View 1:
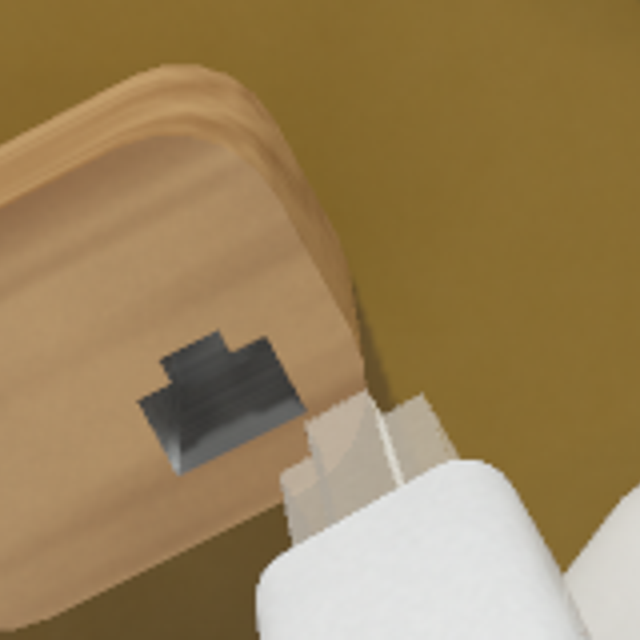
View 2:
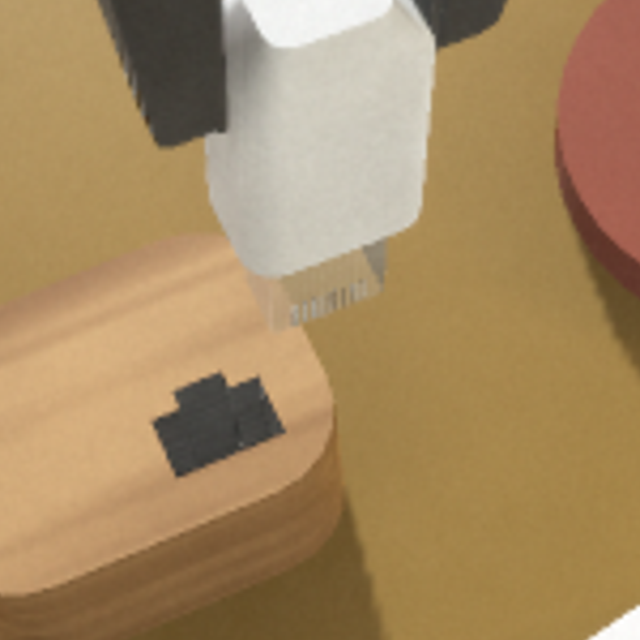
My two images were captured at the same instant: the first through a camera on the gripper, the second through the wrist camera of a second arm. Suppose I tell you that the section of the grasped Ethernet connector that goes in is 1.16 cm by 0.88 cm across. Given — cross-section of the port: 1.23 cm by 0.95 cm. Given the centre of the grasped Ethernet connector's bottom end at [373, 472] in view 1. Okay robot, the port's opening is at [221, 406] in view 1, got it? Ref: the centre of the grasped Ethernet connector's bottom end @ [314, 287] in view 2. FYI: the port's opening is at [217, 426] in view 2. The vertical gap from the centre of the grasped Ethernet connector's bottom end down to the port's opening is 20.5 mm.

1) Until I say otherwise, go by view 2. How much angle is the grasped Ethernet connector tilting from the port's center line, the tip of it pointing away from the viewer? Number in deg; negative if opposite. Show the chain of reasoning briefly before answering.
Tip at [314, 287]
30 mm back along its center line: [316, 101]
If it were straight, that would be at [291, 109]
The difference has a component of 4.0 px away from the viewer
At about 10.23 px/mm, that's 4.0 / 10.23 = 0.4 mm
Its rear end leans asin(0.4 / 30) = 1° that way, so its tip points toward the viewer
Answer: -1
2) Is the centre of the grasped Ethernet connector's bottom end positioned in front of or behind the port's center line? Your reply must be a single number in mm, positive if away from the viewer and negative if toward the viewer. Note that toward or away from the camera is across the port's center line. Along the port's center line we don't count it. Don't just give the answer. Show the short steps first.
View 2: tip at [314, 287], port at [217, 426]
View 1: tip at [373, 472], port at [221, 406]
Let g be the gap along the axis, d the offset away from view 2's camera, and s the offset to the right in view 2
s ≈ 12.1 mm
In view 2 it looks 10.7 mm out along the axis: 0.44 g + 0.9 d - 0.05 s = 10.7
In view 1 it looks 3.7 mm out along the axis: 0.44 g - 0.86 d - 0.26 s = 3.7
Solving: g = 20.5 mm, d = 2.5 mm
Answer: 2.5
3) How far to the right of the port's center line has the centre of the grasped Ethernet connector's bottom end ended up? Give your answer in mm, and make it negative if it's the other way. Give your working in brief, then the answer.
Tip at [314, 287], port at [217, 426]
Gap along the axis ≈ 20.5 mm
Pushed straight in, it lands at [327, 382]
Its miss has a component of 115.7 px to the right
Scale that way ≈ 9.57 px/mm
Offset = 115.7 / 9.57 = 12.1 mm
Answer: 12.1
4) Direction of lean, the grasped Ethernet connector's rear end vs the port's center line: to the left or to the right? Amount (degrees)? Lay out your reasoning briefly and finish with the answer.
Tip at [314, 287]
30 mm back along its center line: [316, 101]
If it were straight, that would be at [291, 109]
The difference has a component of 26.3 px to the right
At about 11.99 px/mm, that's 26.3 / 11.99 = 2.2 mm
Its rear end leans asin(2.2 / 30) = 4° that way, so its tip points to the left
Answer: 4° right
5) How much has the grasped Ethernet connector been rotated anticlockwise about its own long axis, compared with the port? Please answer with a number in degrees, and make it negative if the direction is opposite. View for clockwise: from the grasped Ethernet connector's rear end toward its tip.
1
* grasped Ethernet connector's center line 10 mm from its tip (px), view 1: [396, 549]
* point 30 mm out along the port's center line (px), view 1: [216, 629]
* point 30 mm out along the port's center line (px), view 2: [182, 285]
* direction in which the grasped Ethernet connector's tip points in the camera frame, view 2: [-0.03, 0.40, 0.91]
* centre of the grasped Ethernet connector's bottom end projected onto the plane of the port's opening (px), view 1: [354, 342]
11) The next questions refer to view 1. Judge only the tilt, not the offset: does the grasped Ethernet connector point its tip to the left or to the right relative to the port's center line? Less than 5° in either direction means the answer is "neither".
neither
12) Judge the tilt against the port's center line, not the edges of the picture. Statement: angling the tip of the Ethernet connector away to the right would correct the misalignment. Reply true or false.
true
